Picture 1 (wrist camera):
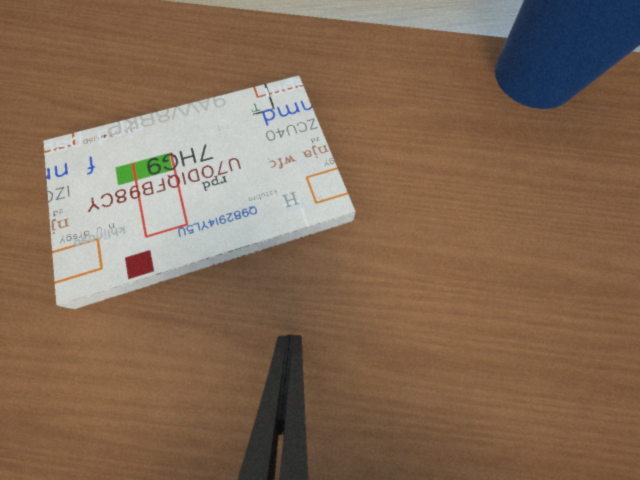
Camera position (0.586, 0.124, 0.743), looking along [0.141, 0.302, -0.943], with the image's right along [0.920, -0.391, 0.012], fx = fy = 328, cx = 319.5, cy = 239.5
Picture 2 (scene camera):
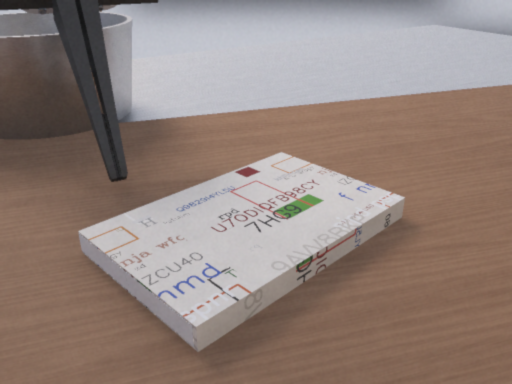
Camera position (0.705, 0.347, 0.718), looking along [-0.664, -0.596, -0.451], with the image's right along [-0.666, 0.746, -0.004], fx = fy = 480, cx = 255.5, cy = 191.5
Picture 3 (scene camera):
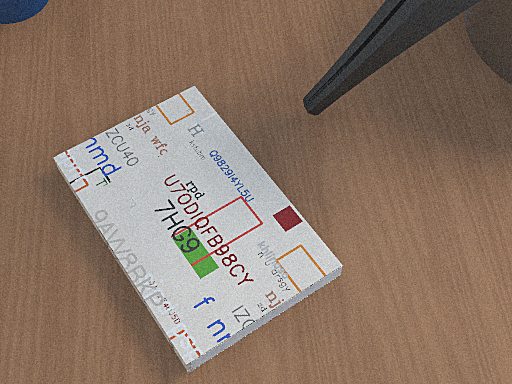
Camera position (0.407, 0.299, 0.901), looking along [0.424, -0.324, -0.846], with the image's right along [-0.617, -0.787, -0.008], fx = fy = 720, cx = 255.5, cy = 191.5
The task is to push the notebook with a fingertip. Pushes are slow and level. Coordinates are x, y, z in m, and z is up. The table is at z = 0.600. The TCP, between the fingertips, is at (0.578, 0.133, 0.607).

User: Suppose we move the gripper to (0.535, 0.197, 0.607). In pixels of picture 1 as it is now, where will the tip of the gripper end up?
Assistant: (144, 241)

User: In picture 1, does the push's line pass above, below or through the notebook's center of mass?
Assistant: Below it

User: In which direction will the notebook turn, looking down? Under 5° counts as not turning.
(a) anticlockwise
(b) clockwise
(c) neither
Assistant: b

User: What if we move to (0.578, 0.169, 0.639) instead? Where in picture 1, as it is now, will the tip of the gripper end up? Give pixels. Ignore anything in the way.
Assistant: (244, 235)

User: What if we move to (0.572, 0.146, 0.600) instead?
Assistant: (266, 319)

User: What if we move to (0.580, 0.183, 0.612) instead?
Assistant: (251, 227)
